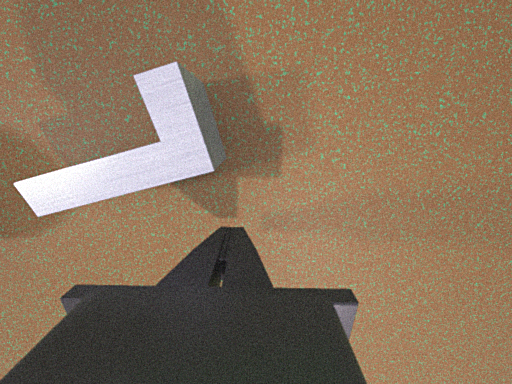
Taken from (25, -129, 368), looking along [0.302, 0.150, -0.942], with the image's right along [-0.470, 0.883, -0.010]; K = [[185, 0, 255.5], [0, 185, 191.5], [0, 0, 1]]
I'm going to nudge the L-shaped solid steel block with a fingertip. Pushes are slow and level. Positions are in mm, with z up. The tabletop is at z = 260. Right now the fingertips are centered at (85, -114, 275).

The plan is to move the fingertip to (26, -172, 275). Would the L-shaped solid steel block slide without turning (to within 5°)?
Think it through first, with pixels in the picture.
The push goes from (232, 235) to (170, 78).
In the picture, it goes mostly up.
The center of mass is at (145, 156).
The push's line passes right of the center of mass.
Pushing up, right of the center of mass, turns it counterclockwise.
Answer: No.

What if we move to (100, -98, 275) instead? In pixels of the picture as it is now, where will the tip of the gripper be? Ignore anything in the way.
(245, 263)

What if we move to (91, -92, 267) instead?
(261, 249)

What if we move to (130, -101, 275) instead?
(221, 295)

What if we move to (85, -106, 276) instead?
(244, 242)
